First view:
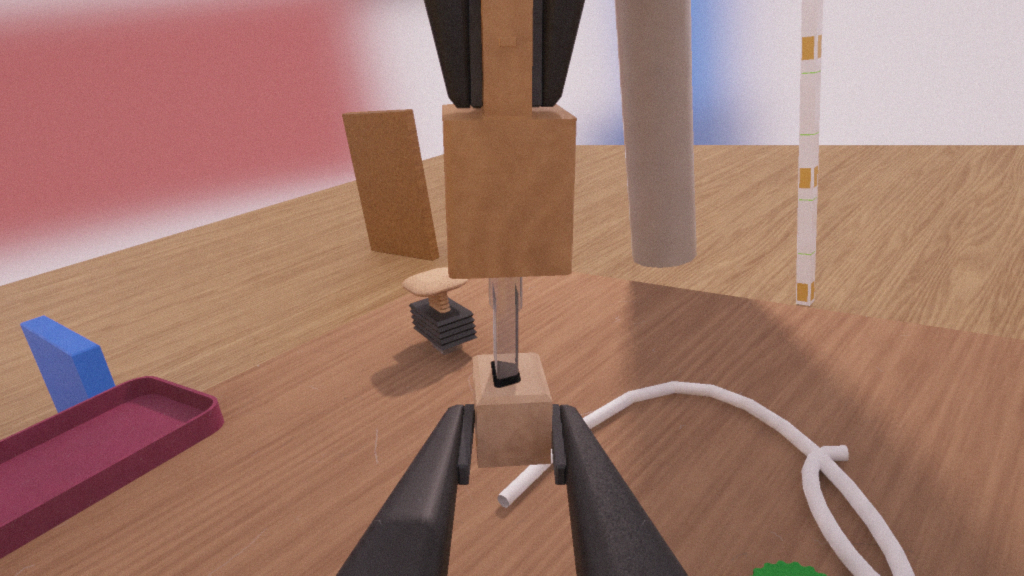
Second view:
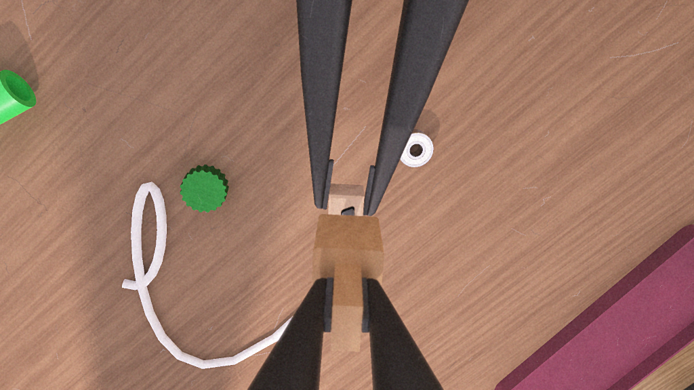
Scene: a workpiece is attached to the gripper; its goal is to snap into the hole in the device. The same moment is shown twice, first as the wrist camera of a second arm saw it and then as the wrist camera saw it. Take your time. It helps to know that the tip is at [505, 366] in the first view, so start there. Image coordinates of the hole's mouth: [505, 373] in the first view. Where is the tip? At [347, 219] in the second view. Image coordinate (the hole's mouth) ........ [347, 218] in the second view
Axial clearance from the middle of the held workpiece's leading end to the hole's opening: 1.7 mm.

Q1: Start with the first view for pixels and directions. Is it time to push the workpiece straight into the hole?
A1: Yes. It's lined up and straight, so slide it straight in.
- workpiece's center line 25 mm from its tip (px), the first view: [505, 260]
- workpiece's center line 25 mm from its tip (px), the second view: [347, 244]
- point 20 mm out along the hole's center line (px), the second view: [347, 237]
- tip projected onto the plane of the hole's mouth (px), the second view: [347, 218]
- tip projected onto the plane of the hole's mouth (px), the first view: [505, 373]
